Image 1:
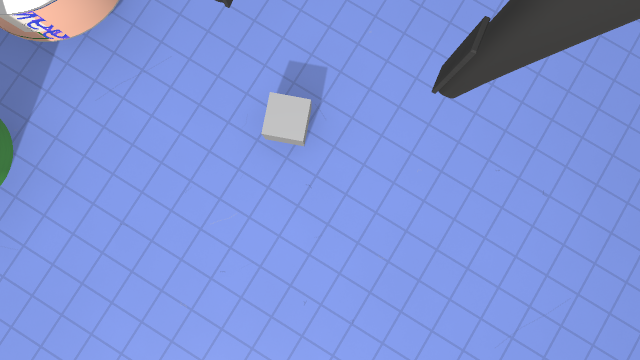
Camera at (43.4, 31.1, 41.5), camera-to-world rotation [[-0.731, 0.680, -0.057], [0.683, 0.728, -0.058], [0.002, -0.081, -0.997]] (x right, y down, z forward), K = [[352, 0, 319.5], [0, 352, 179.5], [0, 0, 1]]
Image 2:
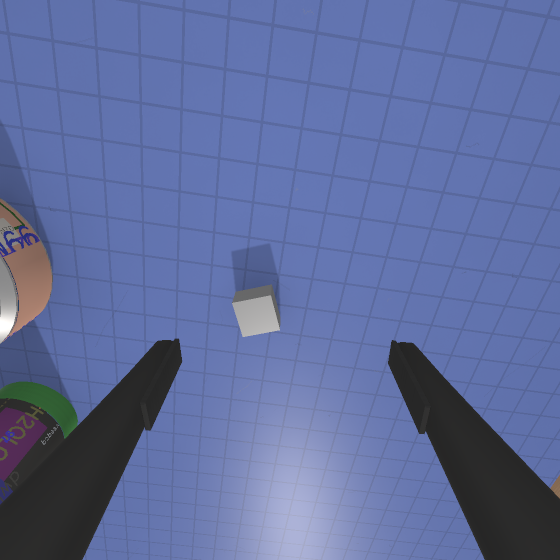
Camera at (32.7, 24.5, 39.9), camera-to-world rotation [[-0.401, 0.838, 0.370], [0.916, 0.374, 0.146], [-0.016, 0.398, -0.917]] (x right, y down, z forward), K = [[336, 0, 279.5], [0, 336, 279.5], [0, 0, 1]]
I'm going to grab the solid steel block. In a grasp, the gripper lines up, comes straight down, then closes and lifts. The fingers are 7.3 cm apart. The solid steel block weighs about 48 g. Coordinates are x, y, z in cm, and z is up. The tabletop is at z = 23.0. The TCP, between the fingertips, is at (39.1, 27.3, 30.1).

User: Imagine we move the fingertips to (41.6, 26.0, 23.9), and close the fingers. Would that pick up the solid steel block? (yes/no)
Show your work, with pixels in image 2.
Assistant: Open fingertips: (177, 309) and (311, 310)
Their height above the table: 0.9 cm
Way in: clear.
The fingers overlap it by 0.5 cm from their tips.
Width at the pads: 2.2 cm
Once gripped, the pads press on it about 5° from head-on.
Weight: about 48 g
Center of mass: (257, 310), 0.1 cm horizontally from the middle of where it's gripped
The pads can hold that.
Answer: yes

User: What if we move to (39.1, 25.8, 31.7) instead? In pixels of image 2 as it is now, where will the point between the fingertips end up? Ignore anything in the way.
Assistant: (239, 364)

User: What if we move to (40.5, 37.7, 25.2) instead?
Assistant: (449, 382)

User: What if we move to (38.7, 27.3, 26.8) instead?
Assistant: (288, 298)

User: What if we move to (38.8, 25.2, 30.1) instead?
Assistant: (231, 323)
